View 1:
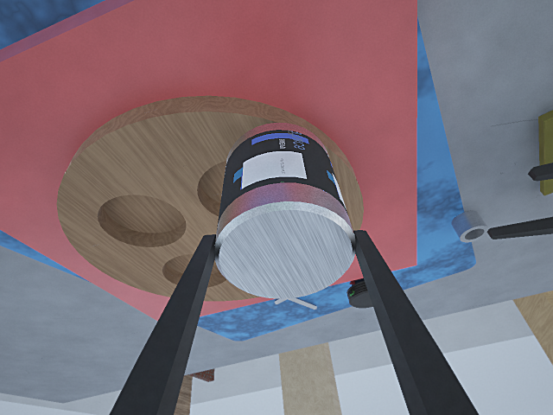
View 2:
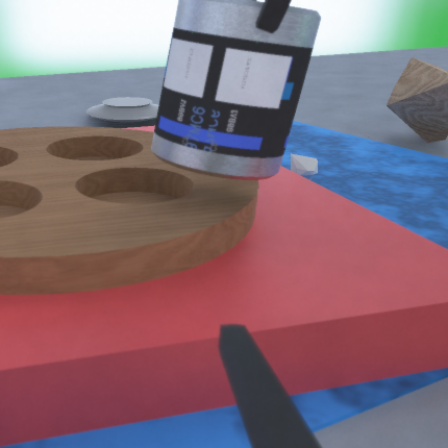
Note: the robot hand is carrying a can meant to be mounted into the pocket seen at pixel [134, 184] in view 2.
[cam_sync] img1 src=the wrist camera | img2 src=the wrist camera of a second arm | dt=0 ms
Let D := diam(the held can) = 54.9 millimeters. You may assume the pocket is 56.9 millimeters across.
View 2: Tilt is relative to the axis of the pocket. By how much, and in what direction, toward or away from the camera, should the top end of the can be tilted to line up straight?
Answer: 3° toward the camera
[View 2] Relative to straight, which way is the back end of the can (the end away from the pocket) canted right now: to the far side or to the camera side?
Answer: Far side
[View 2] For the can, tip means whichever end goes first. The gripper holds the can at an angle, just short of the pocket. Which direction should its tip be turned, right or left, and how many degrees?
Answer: Right, 8 degrees
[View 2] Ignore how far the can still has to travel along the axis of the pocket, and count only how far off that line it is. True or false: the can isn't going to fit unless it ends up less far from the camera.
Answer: False
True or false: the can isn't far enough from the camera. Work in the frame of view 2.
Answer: True
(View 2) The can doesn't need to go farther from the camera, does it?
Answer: Yes, it does.
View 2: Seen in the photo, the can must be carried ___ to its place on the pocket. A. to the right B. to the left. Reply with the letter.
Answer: B
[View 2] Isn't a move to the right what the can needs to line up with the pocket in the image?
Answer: No
